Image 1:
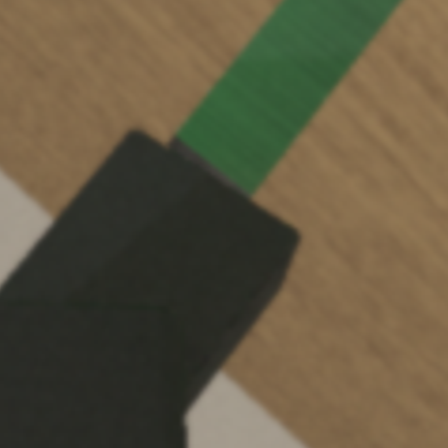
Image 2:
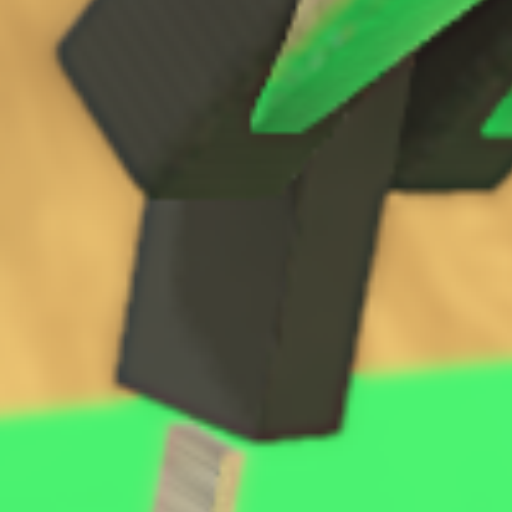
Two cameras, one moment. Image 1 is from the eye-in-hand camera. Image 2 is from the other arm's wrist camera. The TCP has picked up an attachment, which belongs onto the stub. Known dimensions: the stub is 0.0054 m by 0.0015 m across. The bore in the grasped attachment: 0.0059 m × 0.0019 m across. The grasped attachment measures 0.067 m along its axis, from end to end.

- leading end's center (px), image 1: x=209, y=207
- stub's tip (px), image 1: x=209, y=170
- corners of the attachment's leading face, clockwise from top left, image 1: x=133, y=121, x=305, y=230, x=282, y=290, x=119, y=185
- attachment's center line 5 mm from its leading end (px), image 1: x=157, y=272
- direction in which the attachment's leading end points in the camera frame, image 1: [0.57, -0.72, 0.40]
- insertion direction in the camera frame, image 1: [0.57, -0.72, 0.40]
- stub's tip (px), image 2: x=206, y=437
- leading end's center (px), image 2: x=225, y=412
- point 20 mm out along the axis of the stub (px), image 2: x=276, y=63
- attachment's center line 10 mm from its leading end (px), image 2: x=259, y=225
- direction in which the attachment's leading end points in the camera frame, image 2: [-0.16, 0.92, 0.35]
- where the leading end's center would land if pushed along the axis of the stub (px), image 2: x=219, y=445
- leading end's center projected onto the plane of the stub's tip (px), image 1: x=227, y=184
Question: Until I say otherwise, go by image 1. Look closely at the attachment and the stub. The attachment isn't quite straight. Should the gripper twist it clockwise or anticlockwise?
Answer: clockwise
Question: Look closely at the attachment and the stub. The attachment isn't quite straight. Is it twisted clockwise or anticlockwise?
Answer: anticlockwise
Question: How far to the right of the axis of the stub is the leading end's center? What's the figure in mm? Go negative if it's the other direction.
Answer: +1.2
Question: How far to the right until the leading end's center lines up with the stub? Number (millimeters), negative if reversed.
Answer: -1.2
